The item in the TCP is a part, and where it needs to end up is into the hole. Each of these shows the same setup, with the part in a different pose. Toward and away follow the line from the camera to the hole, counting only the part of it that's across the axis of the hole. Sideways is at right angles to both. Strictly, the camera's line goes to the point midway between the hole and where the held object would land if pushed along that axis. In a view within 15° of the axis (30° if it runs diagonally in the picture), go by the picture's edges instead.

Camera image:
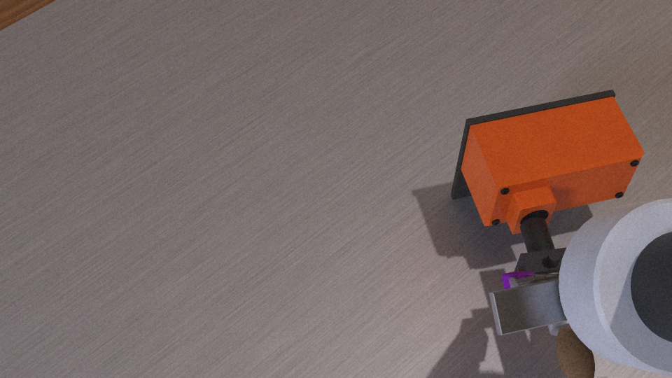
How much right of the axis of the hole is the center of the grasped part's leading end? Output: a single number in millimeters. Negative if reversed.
-2.1

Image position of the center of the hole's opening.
[534, 218]

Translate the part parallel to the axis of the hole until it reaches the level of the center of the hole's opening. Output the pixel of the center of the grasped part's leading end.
[530, 219]

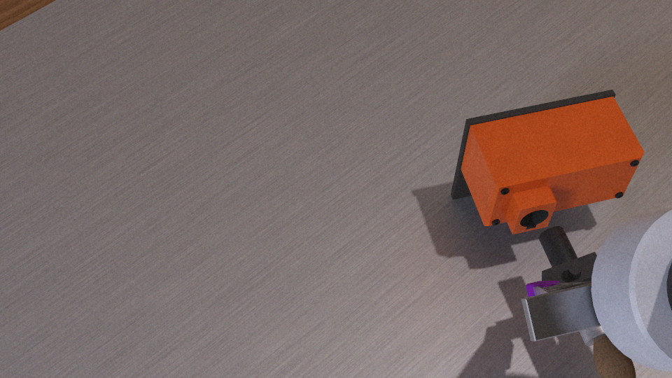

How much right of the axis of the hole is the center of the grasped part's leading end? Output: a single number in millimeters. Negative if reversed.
4.9

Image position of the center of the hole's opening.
[534, 218]

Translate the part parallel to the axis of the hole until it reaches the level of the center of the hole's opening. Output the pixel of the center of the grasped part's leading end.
[543, 216]

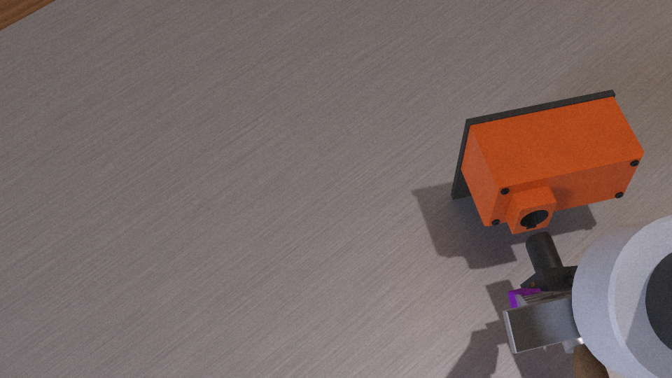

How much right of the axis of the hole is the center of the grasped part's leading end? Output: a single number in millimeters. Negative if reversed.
-2.8

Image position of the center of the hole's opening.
[534, 218]

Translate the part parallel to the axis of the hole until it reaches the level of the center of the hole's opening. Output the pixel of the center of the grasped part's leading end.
[529, 220]

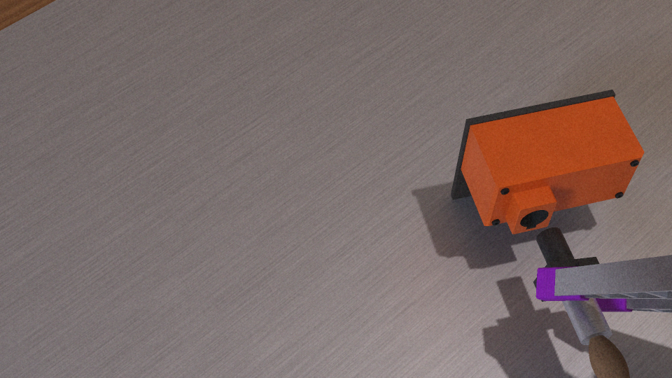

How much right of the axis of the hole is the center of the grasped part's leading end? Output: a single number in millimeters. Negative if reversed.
3.3

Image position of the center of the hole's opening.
[534, 218]

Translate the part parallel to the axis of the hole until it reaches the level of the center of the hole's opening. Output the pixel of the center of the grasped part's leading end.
[541, 218]

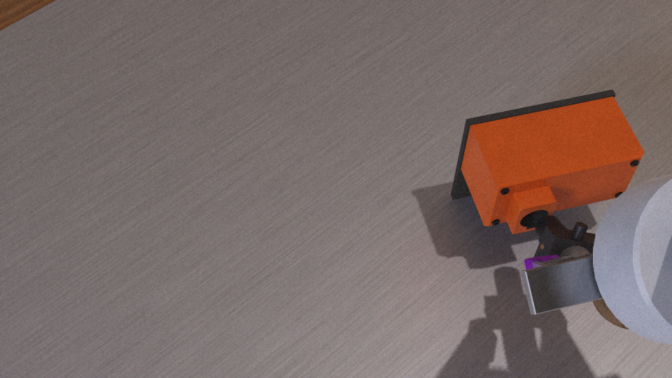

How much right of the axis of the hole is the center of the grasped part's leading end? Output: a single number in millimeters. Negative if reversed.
4.6

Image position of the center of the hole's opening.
[534, 218]

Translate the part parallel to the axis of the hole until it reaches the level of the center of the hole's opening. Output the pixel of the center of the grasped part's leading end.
[542, 217]
